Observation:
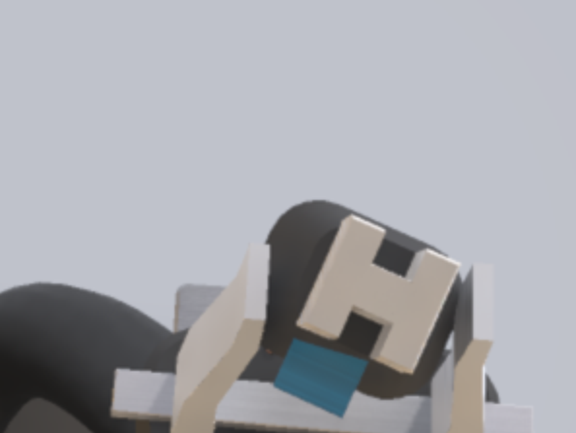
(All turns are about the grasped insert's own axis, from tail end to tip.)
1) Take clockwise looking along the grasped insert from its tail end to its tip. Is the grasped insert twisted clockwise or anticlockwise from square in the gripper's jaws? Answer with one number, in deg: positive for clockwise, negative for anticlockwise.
-19

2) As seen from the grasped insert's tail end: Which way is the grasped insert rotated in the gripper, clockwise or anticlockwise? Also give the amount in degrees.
Anticlockwise, 19°

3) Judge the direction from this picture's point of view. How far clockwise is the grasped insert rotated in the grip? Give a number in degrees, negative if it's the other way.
+19
